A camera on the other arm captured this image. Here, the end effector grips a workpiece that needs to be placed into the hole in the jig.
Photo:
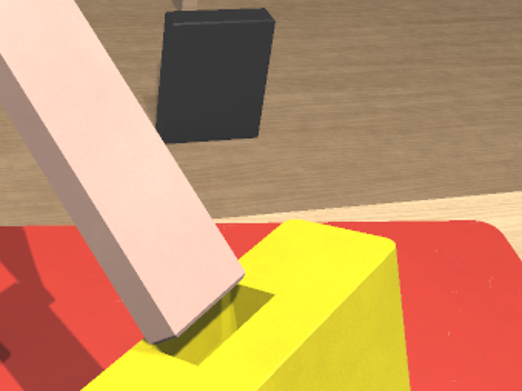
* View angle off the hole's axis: 56.7 deg
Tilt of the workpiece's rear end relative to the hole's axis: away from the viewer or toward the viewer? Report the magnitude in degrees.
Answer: Away, 21.1 deg
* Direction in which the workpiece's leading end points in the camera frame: [0.53, 0.84, -0.07]
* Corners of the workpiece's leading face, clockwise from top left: (156, 344), (221, 287), (243, 278), (177, 337)
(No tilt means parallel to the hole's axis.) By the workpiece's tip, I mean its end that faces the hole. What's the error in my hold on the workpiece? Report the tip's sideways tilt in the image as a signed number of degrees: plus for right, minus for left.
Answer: 22.5°
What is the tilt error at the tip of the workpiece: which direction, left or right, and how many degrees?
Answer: Right, 22.5°
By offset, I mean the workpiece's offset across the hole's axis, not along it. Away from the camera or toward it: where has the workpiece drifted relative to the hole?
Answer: Away from it
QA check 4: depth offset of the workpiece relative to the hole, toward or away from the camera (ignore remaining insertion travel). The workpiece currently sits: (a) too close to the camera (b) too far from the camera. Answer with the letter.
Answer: b
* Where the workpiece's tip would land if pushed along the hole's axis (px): (202, 319)
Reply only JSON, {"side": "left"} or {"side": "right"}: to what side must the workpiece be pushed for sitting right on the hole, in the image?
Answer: {"side": "right"}
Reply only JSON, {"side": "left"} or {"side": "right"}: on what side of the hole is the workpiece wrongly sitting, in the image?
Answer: {"side": "left"}
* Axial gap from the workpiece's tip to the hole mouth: 3 mm
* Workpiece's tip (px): (200, 310)
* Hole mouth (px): (214, 320)
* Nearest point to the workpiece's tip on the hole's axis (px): (213, 311)
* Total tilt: 30.4 deg
